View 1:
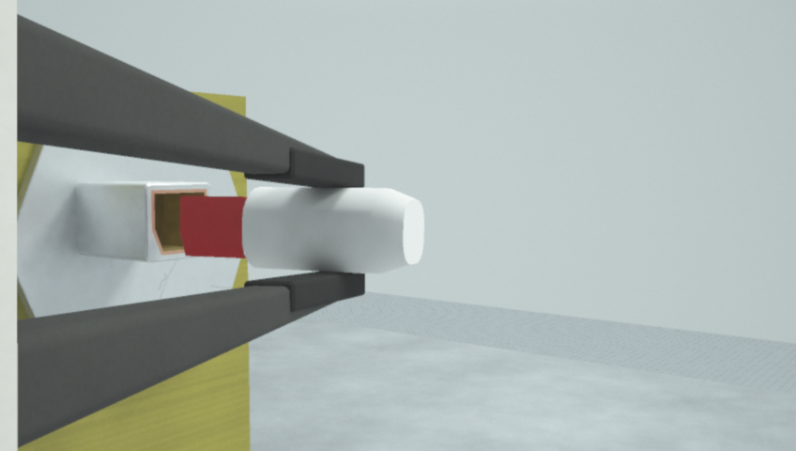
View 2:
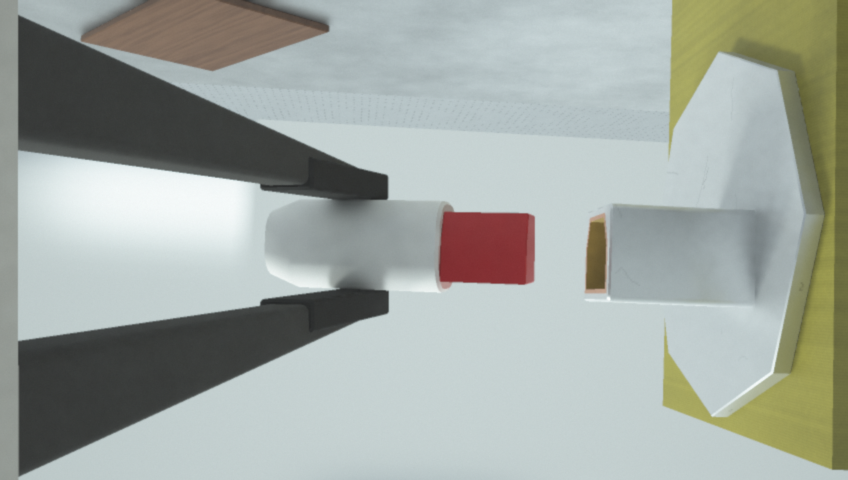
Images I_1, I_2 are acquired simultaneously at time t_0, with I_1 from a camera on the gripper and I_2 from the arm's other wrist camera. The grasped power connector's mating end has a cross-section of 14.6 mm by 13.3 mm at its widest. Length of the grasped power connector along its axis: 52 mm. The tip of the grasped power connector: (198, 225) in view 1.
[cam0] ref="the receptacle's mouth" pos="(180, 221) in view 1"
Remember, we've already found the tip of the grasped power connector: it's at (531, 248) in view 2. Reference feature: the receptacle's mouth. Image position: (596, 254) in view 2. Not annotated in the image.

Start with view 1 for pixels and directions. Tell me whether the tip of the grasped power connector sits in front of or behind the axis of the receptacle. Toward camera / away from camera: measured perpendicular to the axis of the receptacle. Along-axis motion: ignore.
in front

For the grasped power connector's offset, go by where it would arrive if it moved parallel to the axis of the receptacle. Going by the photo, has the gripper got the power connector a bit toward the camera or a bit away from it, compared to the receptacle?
A bit toward the camera, 7 mm.

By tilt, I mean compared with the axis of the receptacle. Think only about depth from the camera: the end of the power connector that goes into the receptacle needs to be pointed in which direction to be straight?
Away from the camera

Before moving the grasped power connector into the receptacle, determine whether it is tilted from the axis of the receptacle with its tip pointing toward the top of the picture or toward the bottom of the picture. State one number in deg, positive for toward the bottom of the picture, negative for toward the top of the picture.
+1.8

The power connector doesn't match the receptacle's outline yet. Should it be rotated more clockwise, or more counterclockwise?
It should be rotated more counterclockwise.

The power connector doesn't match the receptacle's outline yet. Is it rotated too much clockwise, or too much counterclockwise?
It's rotated too much clockwise.

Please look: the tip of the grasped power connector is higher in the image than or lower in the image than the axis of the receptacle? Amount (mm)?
lower, 1 mm
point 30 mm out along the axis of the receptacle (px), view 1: (268, 226)
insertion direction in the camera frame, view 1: [-0.81, -0.04, 0.59]
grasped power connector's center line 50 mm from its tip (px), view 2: (286, 242)
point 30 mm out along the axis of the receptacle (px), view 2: (446, 247)
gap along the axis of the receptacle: 14 mm
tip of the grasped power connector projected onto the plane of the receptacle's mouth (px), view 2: (605, 252)
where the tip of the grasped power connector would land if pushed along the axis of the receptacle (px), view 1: (158, 223)

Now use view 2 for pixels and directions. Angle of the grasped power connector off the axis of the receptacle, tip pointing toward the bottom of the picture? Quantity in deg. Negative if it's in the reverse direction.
-1.1

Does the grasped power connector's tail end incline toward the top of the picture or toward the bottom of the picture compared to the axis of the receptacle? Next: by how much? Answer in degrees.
down, 1.1°
